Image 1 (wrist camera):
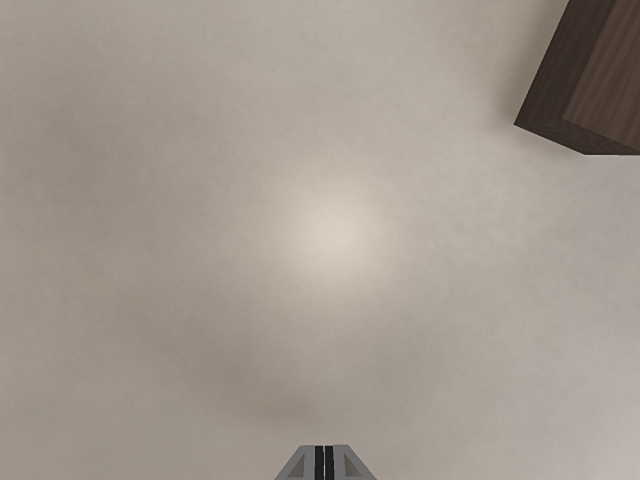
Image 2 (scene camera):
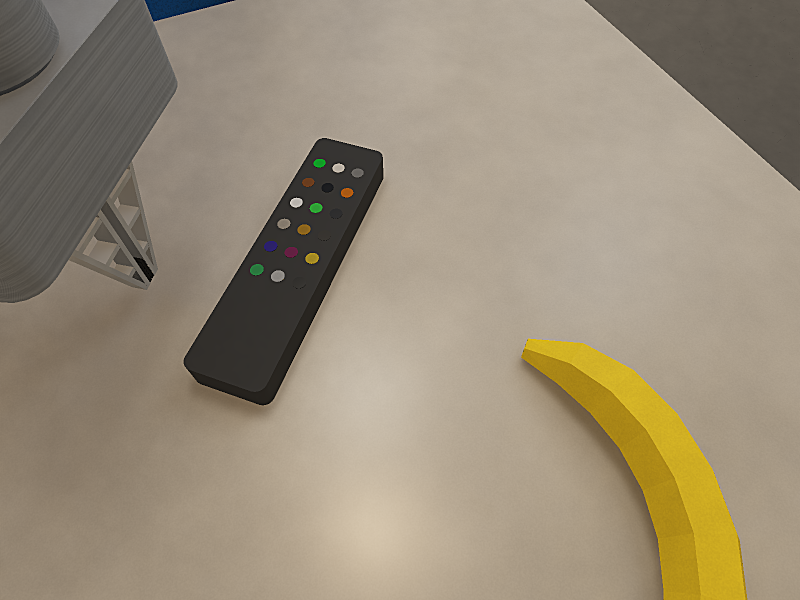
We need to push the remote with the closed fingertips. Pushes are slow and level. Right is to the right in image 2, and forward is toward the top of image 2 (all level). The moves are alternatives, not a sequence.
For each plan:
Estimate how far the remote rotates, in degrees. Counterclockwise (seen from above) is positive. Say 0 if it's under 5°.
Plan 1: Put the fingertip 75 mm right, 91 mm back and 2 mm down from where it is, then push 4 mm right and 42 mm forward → 0
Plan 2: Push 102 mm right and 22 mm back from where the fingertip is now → 39
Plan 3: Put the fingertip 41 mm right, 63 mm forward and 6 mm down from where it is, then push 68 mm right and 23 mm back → -31
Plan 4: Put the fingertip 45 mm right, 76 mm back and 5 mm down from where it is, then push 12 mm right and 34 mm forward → 0
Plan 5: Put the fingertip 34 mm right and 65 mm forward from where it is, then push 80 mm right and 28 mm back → -34
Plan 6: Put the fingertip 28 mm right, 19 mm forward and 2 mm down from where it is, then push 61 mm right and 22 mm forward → -17
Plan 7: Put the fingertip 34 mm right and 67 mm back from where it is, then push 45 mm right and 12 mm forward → 17
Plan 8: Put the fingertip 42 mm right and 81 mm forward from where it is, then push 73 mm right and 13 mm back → -26
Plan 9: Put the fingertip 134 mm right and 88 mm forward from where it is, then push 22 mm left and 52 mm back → 0
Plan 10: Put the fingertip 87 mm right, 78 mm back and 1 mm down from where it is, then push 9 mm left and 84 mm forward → -11
